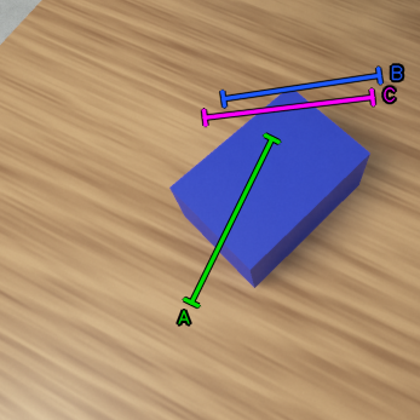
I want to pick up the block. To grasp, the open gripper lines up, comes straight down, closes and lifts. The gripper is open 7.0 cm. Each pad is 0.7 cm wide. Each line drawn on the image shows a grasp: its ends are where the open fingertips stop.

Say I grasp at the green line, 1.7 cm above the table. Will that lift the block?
No.
